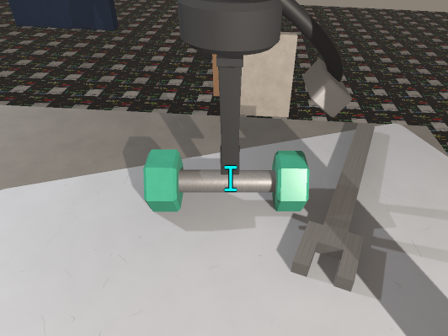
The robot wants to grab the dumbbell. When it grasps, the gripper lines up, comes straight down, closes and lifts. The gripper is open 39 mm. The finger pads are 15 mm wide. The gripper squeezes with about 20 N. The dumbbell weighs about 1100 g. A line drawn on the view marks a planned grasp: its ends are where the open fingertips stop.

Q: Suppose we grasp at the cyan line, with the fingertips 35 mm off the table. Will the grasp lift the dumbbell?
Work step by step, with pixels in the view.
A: Open fingertips: (230, 167) and (230, 189)
Way in: clear.
The fingers overlap it by 6 mm from their tips.
They meet a corner or a slope.
That's too steep for friction to hold.
Answer: No.
